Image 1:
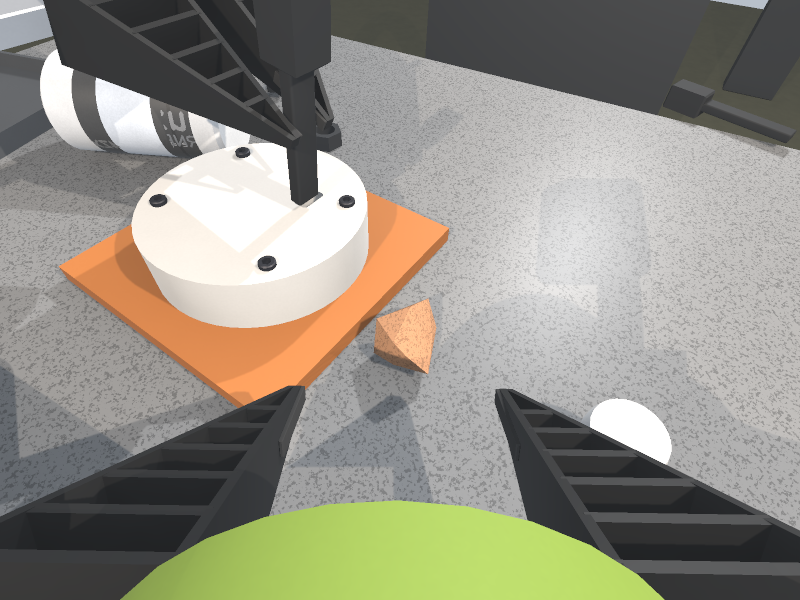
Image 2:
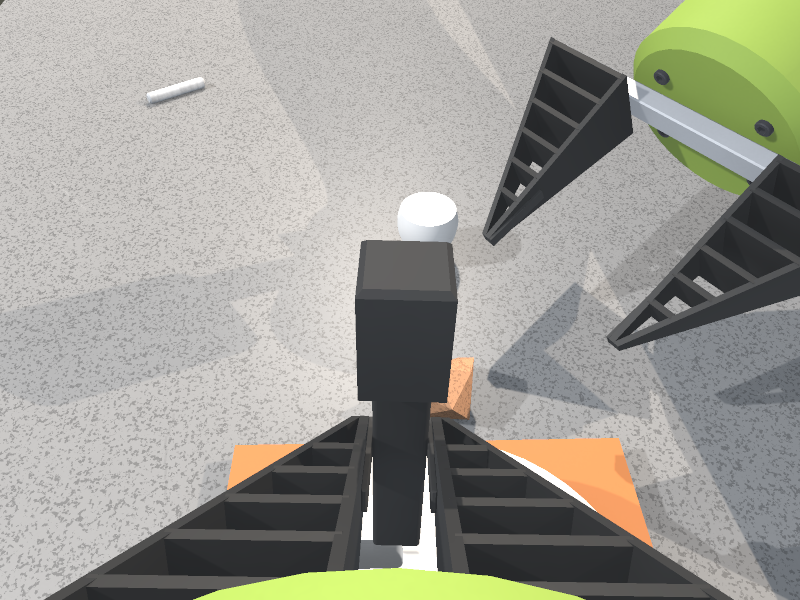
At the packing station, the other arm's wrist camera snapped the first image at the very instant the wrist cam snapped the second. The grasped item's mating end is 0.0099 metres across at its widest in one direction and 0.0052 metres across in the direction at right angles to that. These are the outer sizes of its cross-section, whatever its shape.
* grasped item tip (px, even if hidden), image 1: (304, 197)
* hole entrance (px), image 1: (309, 198)
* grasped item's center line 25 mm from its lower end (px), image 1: (301, 138)
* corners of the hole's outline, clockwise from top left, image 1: (293, 202), (312, 188), (324, 194), (305, 208)
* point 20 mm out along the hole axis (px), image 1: (302, 151)
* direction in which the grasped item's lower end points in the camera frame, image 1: [-0.11, 0.59, 0.80]
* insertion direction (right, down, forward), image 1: [-0.03, 0.66, 0.75]
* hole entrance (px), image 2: (377, 553)
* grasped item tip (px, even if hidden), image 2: (396, 535)
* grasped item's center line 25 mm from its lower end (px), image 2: (399, 465)
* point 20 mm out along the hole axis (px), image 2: (375, 512)
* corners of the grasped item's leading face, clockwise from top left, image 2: (376, 526), (416, 527), (417, 545), (375, 544)
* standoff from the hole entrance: 3.9 mm
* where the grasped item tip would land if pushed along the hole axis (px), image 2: (396, 543)
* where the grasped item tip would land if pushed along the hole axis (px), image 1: (306, 206)

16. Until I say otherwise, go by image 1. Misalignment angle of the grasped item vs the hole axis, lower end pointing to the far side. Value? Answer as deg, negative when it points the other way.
6

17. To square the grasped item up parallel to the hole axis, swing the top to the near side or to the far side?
far side

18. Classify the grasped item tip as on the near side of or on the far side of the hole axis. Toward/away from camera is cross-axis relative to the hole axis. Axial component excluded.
near side

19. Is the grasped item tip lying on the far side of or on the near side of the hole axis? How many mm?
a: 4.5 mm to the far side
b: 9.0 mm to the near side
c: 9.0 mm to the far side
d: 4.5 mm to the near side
d

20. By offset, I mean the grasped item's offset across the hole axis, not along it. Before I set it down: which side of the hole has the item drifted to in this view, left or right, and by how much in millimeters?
Left, 1.5 millimeters

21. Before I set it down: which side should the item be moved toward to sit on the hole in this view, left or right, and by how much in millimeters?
Right, 1.5 millimeters

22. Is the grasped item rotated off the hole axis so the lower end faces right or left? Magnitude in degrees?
4 deg left

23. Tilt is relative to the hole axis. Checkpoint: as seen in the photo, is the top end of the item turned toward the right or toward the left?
right

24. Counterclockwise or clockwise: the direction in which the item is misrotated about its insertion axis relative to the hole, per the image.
clockwise

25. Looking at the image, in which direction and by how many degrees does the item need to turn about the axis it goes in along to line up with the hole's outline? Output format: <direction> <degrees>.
counterclockwise 2
